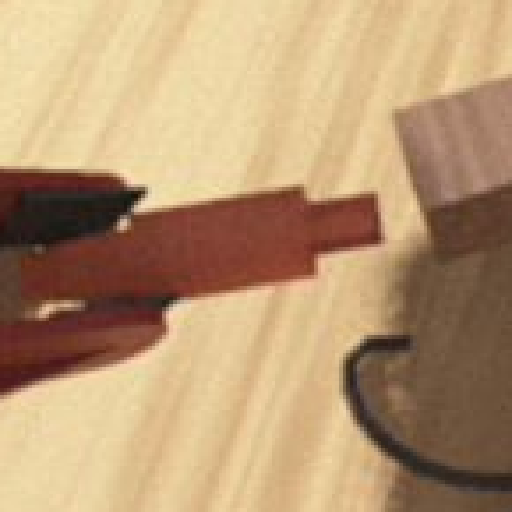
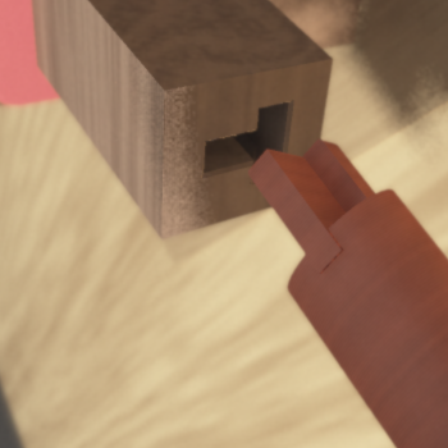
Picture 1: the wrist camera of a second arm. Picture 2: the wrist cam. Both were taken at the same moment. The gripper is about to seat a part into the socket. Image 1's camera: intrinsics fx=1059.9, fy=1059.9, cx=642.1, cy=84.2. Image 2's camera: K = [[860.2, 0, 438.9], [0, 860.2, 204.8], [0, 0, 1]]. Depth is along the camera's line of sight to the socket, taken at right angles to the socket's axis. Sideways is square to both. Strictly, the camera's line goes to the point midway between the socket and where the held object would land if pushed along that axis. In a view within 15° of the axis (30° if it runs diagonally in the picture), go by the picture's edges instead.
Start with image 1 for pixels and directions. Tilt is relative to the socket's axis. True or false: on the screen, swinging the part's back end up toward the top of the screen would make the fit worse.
True

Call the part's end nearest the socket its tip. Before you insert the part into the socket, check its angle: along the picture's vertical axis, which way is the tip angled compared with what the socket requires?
Down

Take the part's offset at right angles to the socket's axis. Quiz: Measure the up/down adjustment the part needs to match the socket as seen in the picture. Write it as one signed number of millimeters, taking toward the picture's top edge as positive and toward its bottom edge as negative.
+2.7 mm

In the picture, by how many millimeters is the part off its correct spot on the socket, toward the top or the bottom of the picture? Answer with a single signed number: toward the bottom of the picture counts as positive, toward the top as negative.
+2.7 mm

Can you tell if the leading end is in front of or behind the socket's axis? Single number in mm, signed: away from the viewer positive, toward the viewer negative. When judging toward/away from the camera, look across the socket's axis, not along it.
-1.4

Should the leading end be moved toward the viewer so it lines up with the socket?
No

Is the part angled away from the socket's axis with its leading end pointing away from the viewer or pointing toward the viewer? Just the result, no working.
Toward

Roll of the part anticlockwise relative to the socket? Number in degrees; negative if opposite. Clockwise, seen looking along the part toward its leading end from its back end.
-31

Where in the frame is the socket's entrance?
[415, 190]

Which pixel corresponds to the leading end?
[377, 218]

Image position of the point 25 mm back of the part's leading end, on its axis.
[234, 243]

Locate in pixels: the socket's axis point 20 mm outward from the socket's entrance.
[304, 226]

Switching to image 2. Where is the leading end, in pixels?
[283, 165]

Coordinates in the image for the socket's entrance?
[247, 149]

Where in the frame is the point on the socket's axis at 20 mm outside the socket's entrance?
[337, 251]

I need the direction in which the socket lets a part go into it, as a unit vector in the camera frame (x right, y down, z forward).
[-0.61, -0.59, 0.53]

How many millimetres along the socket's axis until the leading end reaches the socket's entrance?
7.8 mm

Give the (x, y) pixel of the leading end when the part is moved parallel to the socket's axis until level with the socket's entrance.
[250, 128]

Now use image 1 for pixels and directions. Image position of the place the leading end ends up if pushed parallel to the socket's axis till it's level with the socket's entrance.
[419, 204]
